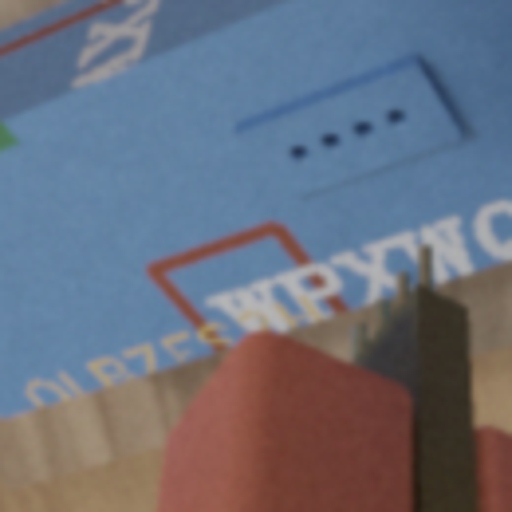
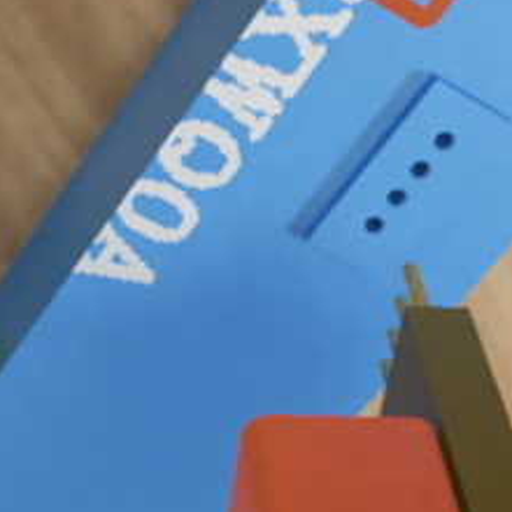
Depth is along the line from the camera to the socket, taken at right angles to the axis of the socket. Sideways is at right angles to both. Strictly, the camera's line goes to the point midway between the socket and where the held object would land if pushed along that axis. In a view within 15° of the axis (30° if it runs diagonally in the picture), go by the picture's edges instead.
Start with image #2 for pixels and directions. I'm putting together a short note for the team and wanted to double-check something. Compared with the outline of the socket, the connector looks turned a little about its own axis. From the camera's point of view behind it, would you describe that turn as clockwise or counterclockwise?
Counterclockwise

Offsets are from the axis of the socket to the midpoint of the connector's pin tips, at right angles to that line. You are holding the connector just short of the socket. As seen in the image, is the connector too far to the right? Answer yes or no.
No

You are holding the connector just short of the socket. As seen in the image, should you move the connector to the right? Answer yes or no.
Yes

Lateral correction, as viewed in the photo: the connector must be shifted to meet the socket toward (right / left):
Right

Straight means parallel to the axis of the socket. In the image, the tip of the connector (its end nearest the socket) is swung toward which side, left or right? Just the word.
right

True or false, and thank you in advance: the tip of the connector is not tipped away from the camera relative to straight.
True

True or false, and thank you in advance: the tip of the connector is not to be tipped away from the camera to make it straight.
False

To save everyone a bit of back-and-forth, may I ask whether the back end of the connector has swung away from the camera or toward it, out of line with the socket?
Away
